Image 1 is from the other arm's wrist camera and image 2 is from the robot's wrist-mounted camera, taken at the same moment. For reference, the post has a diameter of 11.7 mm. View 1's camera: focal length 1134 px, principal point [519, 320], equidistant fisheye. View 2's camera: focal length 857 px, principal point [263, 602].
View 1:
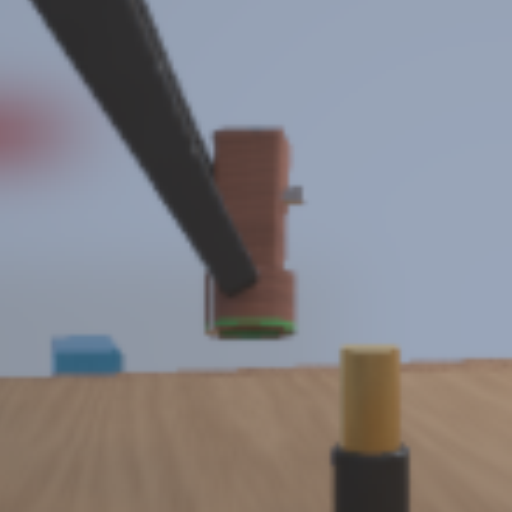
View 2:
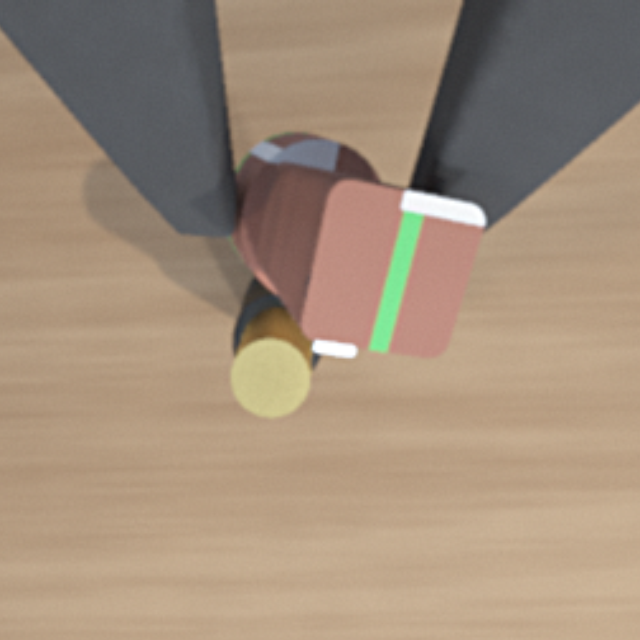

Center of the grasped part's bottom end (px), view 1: [250, 333]
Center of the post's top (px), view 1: [370, 347]
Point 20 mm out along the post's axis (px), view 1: [370, 244]
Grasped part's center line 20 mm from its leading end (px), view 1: [250, 233]
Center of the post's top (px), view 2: [270, 379]
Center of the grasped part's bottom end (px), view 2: [293, 210]
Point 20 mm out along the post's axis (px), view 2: [261, 426]
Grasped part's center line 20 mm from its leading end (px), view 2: [335, 237]
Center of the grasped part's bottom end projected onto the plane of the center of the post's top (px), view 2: [294, 207]
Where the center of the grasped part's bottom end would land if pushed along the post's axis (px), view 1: [250, 346]
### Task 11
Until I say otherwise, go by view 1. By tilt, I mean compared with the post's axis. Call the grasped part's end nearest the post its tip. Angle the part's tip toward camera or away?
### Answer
away
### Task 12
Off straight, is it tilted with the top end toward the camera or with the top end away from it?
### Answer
Top away
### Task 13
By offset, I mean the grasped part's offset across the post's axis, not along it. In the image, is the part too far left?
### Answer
Yes
